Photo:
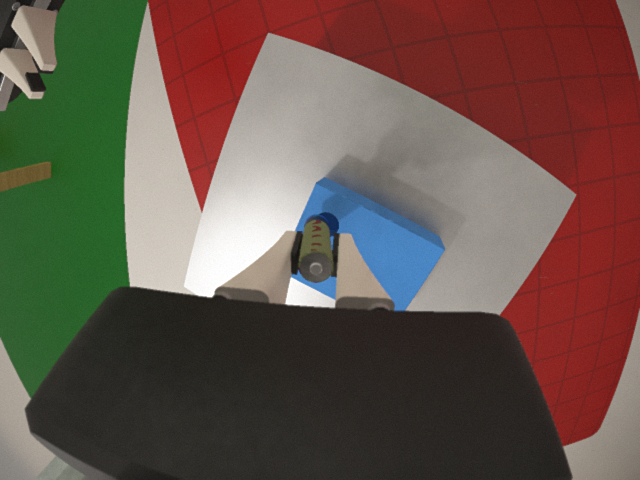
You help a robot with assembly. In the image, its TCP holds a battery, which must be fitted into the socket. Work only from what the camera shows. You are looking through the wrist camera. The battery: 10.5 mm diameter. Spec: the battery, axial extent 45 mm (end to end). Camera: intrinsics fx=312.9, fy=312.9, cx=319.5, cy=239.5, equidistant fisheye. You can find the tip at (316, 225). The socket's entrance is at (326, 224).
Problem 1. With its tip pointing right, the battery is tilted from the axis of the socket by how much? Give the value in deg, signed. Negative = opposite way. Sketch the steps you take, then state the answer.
Tip at (316, 225)
30 mm back along its center line: (316, 250)
If it were straight, that would be at (296, 250)
The difference has a component of 18.9 px right
At about 2.87 px/mm, that's 18.9 / 2.87 = 6.6 mm
Its rear end leans asin(6.6 / 30) = 13° that way, so its tip points left
=> -13

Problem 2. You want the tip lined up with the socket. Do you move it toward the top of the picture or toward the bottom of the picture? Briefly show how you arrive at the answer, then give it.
Tip at (316, 225), socket at (326, 224)
Gap along the axis ≈ 7.4 mm
Pushed straight in, it lands at (320, 221)
Its miss has a component of 3.2 px toward the top of the picture
Scale that way ≈ 2.14 px/mm
Offset = 3.2 / 2.14 = 1.5 mm
=> Down

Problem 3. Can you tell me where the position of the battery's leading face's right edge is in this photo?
(328, 225)

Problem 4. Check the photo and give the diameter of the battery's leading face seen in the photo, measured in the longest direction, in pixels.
24 px

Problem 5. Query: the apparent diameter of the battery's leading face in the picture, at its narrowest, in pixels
22 px

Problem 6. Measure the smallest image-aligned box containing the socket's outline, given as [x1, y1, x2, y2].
[313, 212, 339, 237]

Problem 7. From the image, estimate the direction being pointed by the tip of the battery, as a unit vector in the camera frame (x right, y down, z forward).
[-0.01, -0.32, 0.95]

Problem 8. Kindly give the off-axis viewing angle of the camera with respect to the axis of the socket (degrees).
20°

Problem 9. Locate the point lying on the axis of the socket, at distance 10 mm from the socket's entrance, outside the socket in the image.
(321, 231)

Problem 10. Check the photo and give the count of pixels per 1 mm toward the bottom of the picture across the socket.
2.1

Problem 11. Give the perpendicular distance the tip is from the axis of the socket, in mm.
3.1 mm
